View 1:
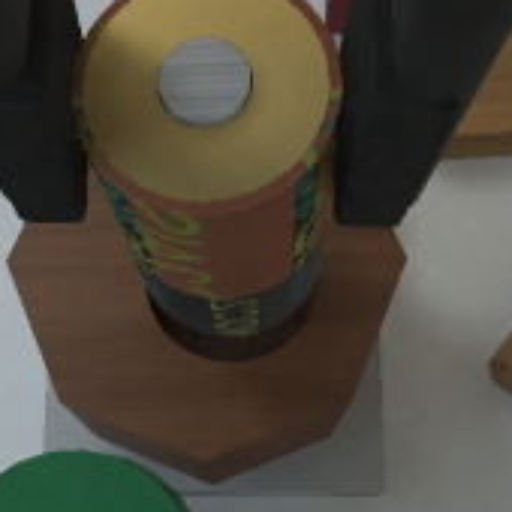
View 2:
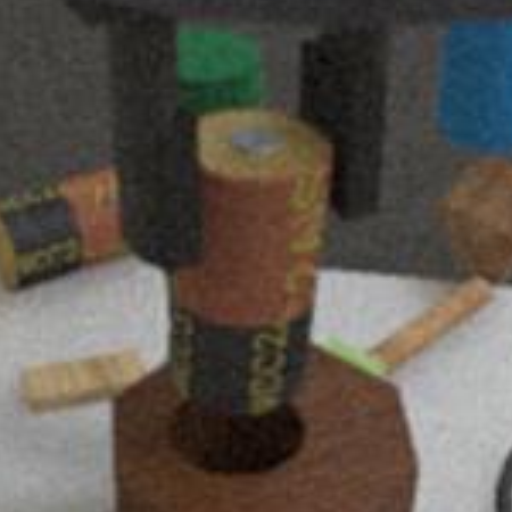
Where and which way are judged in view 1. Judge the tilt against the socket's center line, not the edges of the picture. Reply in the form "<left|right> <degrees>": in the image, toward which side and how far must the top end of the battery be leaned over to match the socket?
right 2
